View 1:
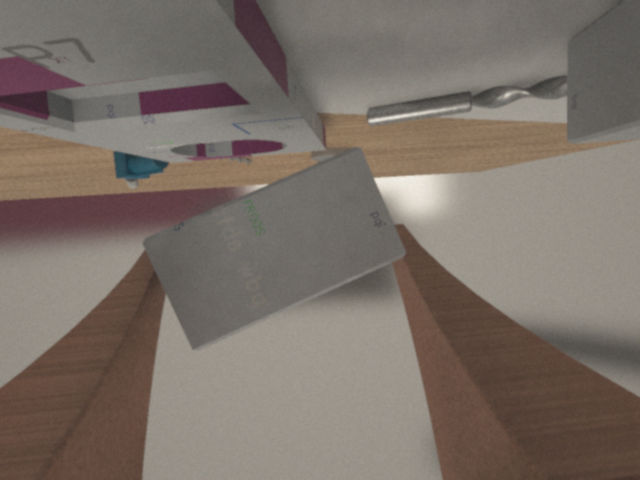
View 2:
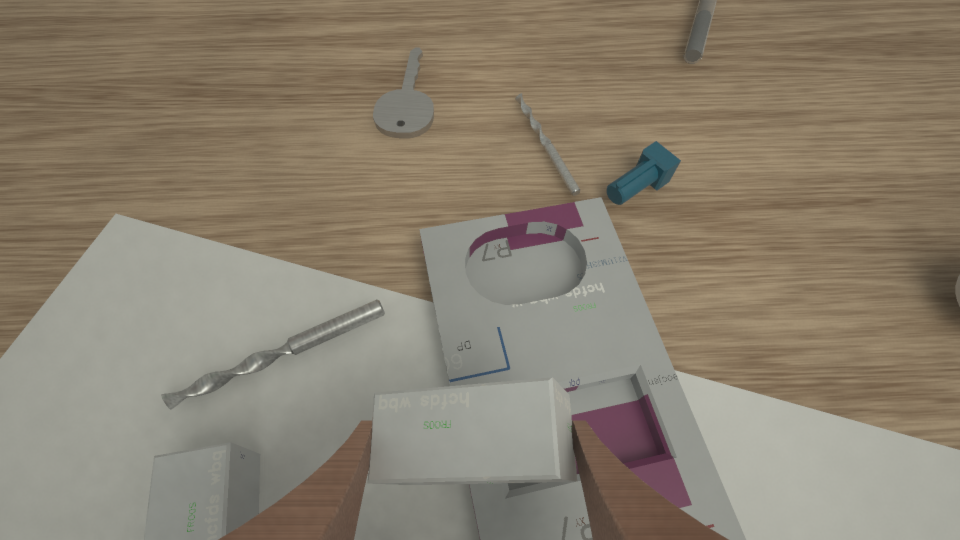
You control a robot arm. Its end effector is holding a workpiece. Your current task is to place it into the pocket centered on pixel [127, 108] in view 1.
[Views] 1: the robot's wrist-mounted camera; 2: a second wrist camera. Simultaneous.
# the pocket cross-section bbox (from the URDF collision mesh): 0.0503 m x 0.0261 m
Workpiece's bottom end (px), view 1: (257, 196)
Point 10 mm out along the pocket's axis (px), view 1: (132, 152)
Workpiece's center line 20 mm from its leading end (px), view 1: (295, 279)
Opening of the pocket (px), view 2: (577, 427)
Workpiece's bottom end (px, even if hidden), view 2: (489, 441)
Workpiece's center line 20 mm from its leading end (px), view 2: (462, 432)
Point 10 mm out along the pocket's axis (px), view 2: (583, 420)
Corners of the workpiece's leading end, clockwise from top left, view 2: (416, 409), (567, 398), (574, 478), (414, 482)
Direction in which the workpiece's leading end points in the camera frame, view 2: [0.34, 0.39, 0.86]
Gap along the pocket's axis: 22 mm
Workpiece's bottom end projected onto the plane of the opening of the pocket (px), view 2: (486, 453)
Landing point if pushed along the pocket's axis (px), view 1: (249, 92)
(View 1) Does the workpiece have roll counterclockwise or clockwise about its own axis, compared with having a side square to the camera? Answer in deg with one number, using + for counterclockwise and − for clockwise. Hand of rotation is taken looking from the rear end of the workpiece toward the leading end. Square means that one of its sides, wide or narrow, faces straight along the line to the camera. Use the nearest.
3
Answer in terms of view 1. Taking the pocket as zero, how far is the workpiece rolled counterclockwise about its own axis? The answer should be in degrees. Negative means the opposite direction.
-12
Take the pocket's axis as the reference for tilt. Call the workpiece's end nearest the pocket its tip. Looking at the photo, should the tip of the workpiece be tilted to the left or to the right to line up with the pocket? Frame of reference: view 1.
To the right.
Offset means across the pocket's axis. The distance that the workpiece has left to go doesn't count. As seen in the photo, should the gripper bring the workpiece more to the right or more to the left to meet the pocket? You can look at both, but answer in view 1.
It should bring it more to the left.
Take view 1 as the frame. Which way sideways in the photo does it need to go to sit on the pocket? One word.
left
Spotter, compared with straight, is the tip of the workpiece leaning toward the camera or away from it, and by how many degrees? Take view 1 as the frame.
Away from the camera, 9°
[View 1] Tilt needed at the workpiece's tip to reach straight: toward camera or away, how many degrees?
Toward, 9°
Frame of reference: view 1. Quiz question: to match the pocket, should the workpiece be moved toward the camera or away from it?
Away from it
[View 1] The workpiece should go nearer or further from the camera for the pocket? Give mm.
Further, 15 mm.
